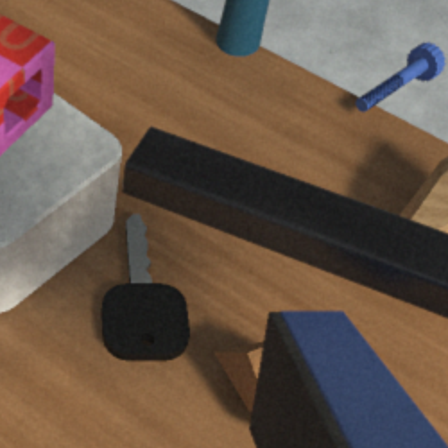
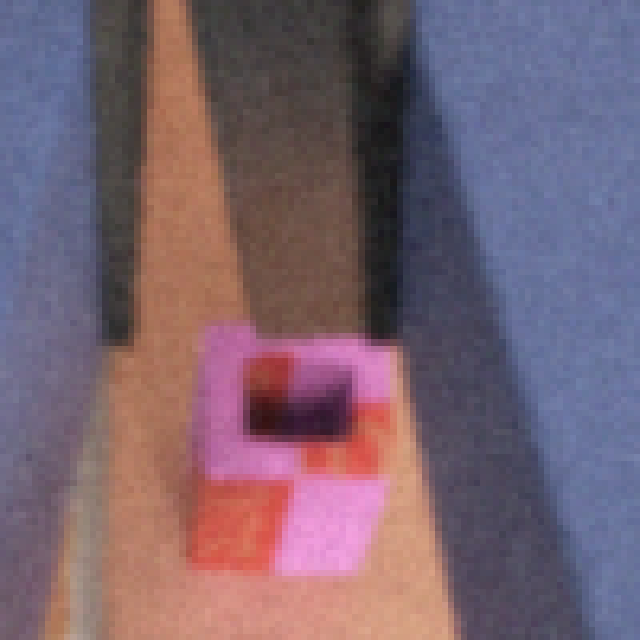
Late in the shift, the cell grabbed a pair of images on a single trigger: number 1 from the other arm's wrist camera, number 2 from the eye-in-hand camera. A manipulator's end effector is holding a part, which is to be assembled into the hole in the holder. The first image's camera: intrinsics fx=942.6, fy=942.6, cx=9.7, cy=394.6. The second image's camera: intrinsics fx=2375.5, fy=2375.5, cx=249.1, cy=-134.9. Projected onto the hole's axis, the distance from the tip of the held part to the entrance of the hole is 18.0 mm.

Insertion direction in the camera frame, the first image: [-0.79, -0.53, 0.32]
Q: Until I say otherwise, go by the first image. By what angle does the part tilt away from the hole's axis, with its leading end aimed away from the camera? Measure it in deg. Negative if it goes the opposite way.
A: -4
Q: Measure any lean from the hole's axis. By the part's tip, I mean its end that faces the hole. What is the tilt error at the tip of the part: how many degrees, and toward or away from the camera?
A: 4° toward the camera
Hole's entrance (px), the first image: (25, 102)
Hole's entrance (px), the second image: (298, 397)
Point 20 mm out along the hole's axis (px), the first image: (146, 169)
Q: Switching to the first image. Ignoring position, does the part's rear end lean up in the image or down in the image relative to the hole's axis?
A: Up
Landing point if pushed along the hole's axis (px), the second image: (289, 396)
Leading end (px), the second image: (312, 299)
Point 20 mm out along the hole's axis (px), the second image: (324, 288)
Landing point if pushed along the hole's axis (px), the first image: (27, 100)
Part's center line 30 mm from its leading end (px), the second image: (284, 105)
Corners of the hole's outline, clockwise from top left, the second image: (240, 355), (354, 358), (356, 440), (240, 437)
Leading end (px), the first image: (136, 159)
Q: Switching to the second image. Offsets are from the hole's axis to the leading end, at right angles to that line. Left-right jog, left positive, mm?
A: -0.6 mm
